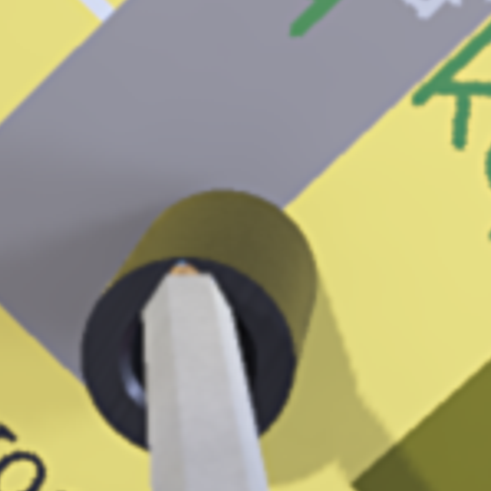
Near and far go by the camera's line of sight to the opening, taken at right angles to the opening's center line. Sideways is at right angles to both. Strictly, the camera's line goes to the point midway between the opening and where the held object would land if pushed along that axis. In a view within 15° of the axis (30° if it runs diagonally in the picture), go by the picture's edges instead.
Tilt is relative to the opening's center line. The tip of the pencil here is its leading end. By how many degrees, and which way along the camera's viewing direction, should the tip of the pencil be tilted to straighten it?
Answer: 5° toward the camera

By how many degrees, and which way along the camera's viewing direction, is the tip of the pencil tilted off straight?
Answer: 5° away from the camera

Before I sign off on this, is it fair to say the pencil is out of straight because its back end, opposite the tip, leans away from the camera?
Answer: No

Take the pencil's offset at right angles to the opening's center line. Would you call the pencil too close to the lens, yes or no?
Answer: Yes

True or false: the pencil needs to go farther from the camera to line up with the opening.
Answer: True

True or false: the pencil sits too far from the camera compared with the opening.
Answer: False

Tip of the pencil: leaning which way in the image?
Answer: Left
